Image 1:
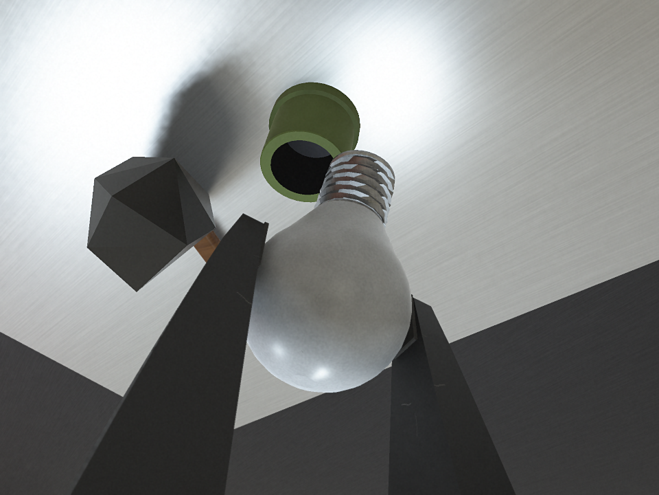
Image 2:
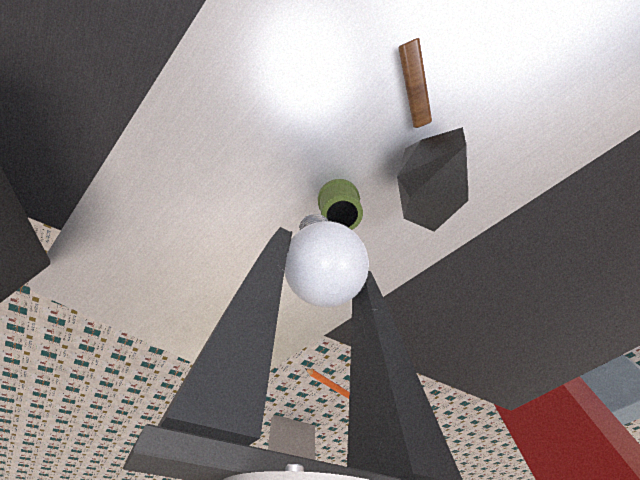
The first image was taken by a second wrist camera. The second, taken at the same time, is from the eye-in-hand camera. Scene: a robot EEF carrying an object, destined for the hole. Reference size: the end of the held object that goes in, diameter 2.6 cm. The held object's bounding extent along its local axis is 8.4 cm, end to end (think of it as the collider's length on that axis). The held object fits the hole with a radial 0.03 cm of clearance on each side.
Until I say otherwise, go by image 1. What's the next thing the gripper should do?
Swing the object's back end 5° right and 8° toward the camera, pivoting on its leading end. Move the object 22.3 mm left and 10.1 mm away from the camera. Then push it straight in.
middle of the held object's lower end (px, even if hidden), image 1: (362, 174)
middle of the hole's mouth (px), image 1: (303, 168)
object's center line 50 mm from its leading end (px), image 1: (331, 284)
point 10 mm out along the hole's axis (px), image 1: (299, 184)
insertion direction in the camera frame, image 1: [0.13, -0.69, 0.71]
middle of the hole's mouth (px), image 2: (342, 215)
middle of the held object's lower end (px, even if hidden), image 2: (314, 227)
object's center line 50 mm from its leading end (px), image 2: (324, 257)
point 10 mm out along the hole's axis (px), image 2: (343, 221)
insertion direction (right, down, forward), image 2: [-0.04, -0.54, 0.84]
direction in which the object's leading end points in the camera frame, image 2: [-0.15, -0.43, 0.89]
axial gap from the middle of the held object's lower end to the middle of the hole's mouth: 9.2 mm
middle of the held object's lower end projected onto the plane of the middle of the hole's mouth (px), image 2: (314, 222)
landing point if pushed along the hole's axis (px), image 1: (364, 159)
